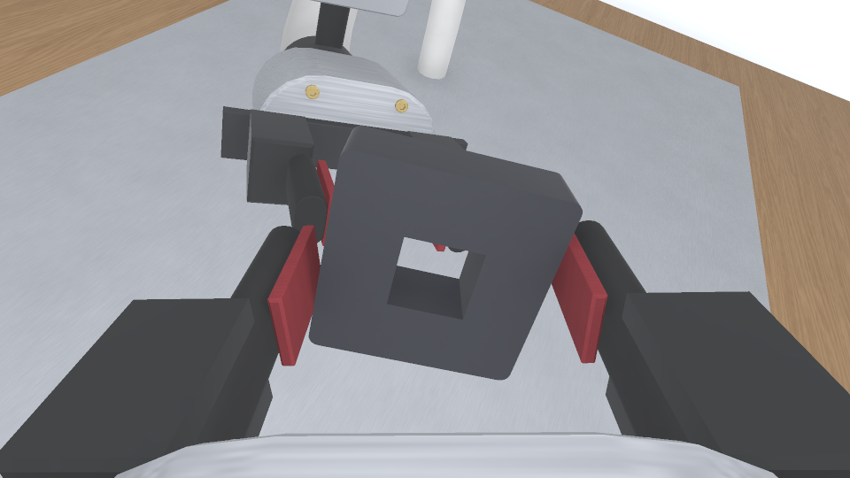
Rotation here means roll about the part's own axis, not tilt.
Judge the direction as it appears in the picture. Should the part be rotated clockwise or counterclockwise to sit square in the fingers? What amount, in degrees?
counterclockwise, 15 deg

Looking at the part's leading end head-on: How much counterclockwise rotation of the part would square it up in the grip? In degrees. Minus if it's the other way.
-15

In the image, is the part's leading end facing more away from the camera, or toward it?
away

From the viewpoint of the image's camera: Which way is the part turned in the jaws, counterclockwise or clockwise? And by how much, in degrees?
clockwise, 15 deg
